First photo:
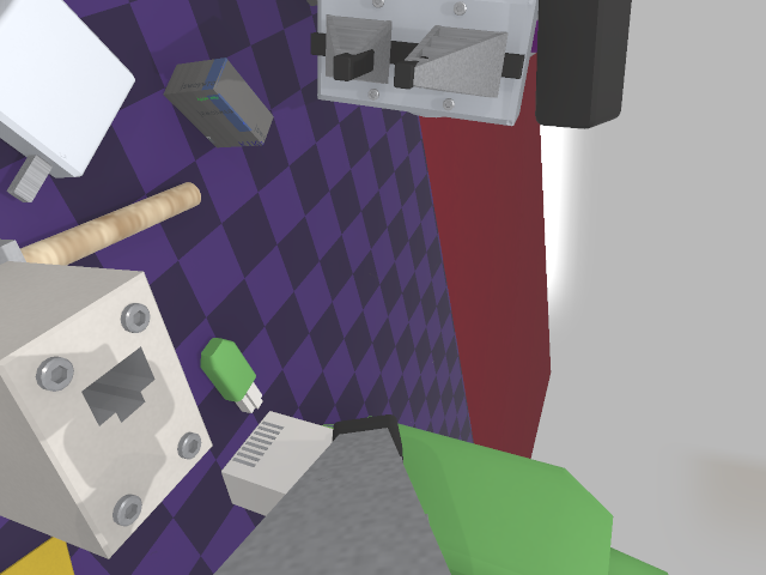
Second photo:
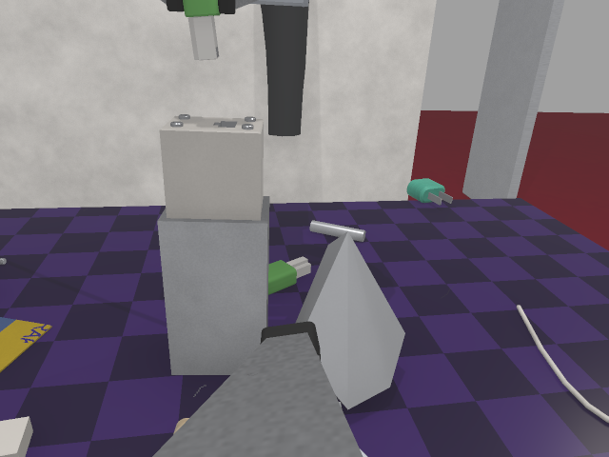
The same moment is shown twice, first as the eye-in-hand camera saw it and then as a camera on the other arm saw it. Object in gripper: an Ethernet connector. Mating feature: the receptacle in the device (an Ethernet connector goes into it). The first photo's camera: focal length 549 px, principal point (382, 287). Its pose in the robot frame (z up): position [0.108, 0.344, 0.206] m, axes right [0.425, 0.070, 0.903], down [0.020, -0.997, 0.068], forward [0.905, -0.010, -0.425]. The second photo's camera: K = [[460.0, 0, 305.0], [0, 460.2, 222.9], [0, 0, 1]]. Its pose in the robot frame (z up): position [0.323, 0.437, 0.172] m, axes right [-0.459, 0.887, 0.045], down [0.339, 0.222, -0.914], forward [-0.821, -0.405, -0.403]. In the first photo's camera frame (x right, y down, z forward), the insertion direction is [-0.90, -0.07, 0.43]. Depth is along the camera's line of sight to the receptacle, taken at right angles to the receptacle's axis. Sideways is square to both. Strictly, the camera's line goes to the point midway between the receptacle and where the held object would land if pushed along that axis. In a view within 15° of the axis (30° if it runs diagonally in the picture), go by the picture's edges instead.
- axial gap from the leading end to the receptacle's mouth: 24.8 mm
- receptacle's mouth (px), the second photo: (227, 124)
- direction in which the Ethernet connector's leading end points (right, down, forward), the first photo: [-0.92, -0.16, 0.37]

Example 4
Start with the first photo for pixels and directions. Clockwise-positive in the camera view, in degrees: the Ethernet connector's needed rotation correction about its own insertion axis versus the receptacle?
2°

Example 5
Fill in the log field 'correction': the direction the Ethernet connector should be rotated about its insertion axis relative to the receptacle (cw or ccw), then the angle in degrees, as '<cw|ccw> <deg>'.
cw 2
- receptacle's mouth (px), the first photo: (120, 385)
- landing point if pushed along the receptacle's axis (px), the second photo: (211, 122)

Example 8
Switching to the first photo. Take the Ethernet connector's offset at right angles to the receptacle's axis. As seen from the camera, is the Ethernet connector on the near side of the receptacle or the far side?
far

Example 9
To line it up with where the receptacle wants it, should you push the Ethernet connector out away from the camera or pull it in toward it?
Pull in
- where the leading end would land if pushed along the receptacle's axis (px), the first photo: (127, 424)
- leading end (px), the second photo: (209, 58)

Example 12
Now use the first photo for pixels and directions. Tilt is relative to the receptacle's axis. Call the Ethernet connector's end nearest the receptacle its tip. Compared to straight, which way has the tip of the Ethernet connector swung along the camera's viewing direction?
Toward the camera

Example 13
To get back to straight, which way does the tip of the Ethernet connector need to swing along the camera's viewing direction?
Away from the camera
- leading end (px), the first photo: (250, 455)
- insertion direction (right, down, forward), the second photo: [-0.05, 0.91, 0.40]
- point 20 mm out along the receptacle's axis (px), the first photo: (218, 405)
